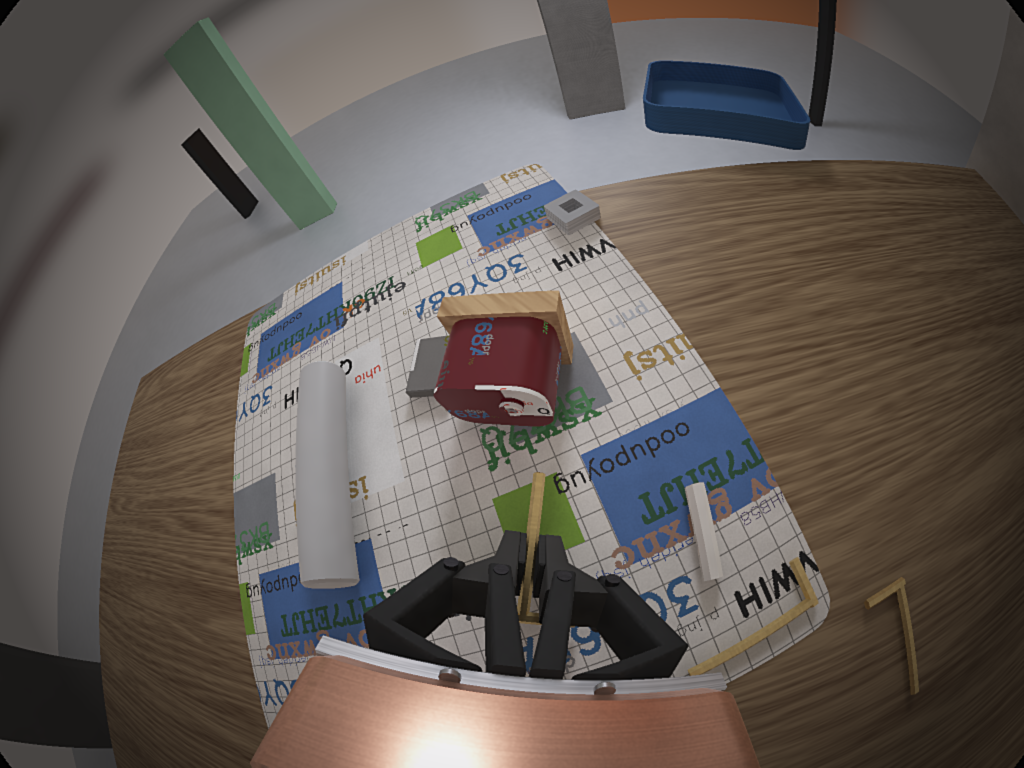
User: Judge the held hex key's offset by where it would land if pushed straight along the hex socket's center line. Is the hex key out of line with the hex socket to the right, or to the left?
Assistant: right

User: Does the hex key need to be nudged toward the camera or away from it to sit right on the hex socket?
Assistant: Toward it

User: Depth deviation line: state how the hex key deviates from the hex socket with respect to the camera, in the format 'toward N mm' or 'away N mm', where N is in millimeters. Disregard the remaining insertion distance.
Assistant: away 8.1 mm

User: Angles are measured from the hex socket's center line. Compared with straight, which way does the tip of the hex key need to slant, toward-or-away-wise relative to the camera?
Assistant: Away from the camera

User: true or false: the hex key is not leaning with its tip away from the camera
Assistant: true

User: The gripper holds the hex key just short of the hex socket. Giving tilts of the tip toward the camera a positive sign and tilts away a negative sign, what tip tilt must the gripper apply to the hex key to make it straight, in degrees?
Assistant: -2°

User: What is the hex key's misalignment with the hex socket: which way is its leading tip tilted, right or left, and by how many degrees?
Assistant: Left, 2 degrees
